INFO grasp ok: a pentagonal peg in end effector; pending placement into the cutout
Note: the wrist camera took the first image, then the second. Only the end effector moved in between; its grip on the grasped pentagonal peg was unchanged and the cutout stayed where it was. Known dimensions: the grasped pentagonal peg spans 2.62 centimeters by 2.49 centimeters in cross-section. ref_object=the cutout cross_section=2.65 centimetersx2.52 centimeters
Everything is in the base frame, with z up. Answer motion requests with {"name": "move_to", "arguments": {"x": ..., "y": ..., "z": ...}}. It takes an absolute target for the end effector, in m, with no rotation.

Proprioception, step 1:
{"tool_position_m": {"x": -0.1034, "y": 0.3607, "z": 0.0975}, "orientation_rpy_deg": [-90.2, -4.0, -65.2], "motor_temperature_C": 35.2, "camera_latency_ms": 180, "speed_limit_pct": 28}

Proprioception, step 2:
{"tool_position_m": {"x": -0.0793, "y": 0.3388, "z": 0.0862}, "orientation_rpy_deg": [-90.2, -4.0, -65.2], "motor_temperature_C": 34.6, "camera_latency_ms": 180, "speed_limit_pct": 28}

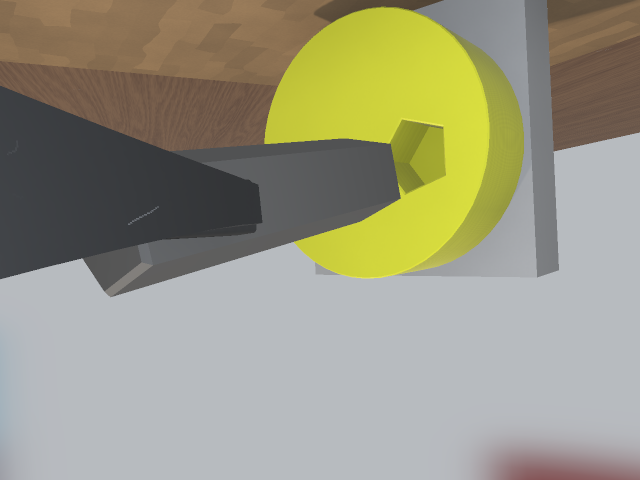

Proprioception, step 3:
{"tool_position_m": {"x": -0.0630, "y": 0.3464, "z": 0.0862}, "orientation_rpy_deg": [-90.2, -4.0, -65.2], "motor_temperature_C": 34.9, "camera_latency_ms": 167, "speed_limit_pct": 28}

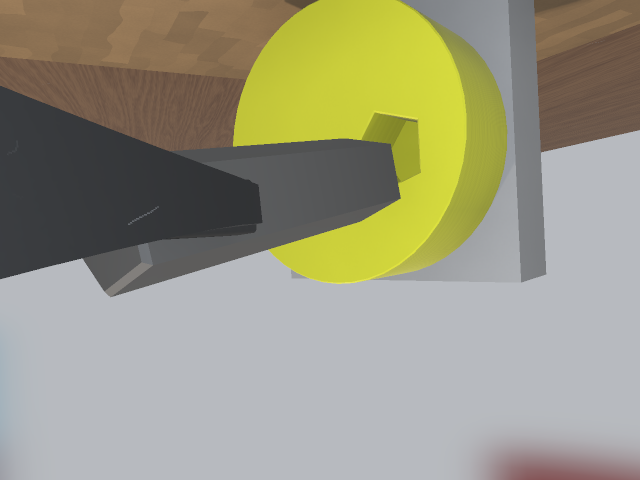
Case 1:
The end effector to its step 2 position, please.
{"name": "move_to", "arguments": {"x": -0.0793, "y": 0.3388, "z": 0.0862}}

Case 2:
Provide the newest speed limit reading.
28%
